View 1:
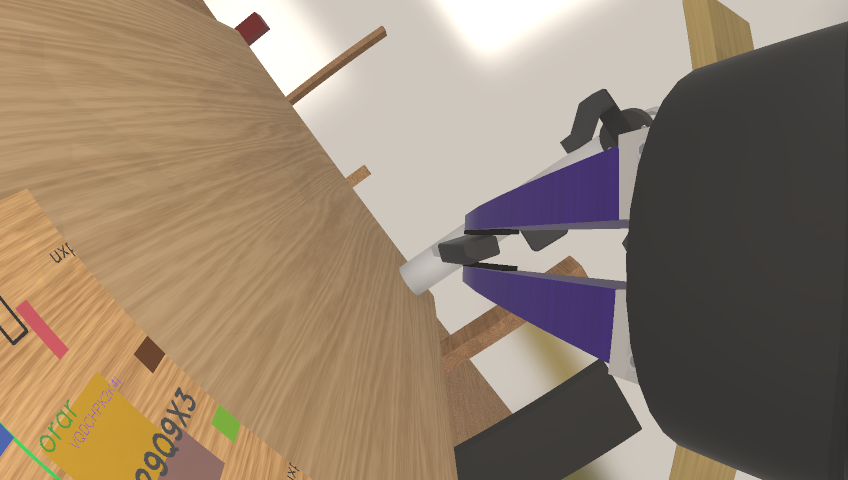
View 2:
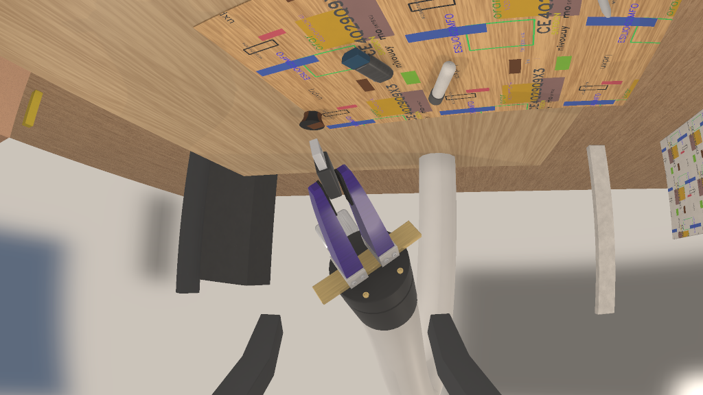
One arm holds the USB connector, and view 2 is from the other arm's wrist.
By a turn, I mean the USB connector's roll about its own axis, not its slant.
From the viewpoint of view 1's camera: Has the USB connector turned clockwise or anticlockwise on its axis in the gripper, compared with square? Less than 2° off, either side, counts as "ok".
anticlockwise

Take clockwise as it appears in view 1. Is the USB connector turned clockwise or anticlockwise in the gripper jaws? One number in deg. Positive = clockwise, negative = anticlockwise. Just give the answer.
-19

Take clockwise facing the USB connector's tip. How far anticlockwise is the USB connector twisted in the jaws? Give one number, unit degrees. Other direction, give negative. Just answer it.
-19

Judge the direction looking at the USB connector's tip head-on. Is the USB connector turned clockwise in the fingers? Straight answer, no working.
yes
